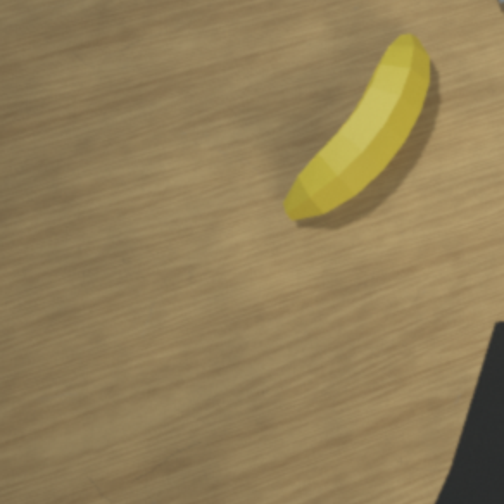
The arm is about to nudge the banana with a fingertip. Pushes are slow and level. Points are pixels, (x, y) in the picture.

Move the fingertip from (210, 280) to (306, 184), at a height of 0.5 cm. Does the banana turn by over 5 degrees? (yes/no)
no
